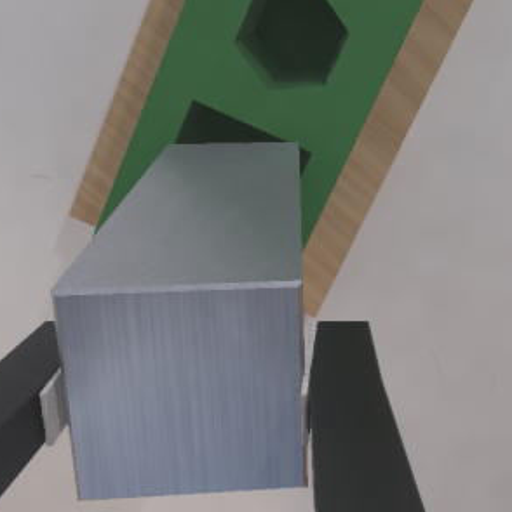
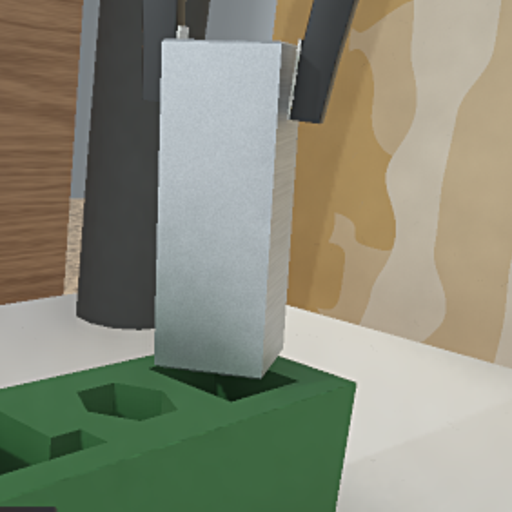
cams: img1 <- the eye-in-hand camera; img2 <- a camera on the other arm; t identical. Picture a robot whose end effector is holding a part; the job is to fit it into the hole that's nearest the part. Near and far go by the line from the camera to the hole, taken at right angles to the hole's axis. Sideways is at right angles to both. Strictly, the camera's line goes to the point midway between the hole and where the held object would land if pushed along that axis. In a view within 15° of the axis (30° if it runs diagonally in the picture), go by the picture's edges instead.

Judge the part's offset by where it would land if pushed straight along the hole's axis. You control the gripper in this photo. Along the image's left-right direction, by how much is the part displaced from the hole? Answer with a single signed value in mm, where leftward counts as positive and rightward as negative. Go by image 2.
+1.7 mm
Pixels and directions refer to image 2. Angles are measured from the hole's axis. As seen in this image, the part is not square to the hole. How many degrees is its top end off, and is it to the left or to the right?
4 degrees, to the left
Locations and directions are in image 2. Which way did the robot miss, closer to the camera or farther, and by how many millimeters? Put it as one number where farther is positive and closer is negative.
+6.1 mm
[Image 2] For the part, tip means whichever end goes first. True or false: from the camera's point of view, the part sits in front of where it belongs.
False
